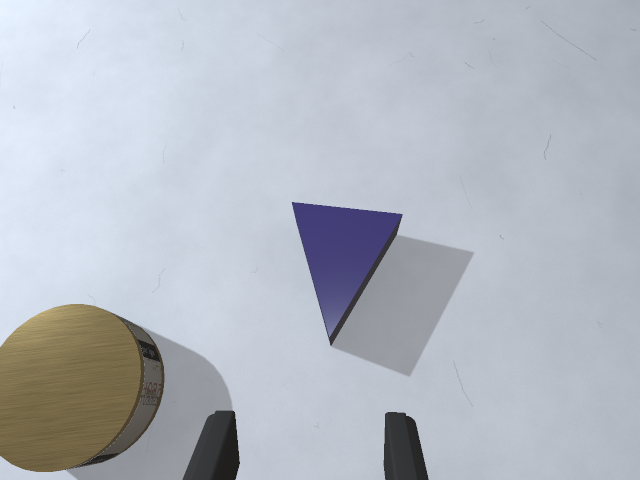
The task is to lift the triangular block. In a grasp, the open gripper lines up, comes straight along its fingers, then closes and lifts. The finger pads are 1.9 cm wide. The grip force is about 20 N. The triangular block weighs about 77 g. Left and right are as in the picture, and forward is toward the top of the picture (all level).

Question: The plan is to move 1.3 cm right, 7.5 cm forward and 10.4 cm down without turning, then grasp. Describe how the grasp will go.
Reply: It's held firmly, and lifts cleanly.

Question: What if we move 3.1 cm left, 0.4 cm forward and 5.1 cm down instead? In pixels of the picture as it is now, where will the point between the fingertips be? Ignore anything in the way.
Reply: (247, 422)

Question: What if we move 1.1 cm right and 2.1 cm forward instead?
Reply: (344, 369)

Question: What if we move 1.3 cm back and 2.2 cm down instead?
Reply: (314, 475)

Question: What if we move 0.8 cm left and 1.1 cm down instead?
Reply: (290, 438)
